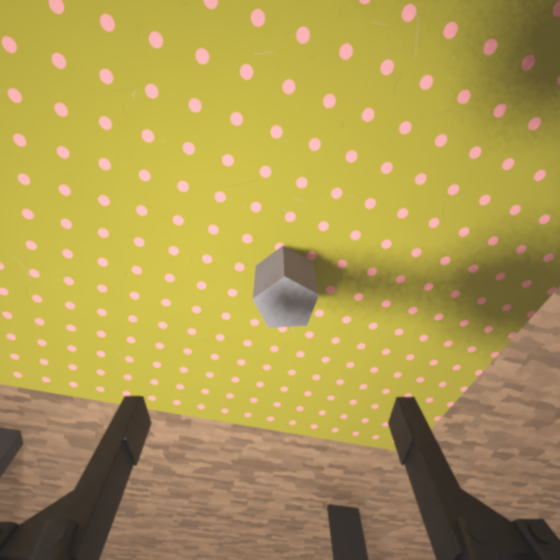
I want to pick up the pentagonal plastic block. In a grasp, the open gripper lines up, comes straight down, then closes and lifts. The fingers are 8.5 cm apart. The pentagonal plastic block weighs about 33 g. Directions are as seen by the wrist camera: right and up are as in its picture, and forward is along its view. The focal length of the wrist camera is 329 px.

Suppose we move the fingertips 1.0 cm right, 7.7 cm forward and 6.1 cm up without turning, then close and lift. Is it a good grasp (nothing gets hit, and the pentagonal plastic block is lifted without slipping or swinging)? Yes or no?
No

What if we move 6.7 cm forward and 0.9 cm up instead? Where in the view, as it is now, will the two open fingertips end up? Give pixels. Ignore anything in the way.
(197, 344) and (350, 345)

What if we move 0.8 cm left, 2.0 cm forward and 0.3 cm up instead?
(148, 382) and (355, 383)

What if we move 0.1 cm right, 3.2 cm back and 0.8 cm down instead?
(102, 491) and (438, 489)

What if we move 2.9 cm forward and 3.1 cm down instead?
(174, 455) and (369, 454)
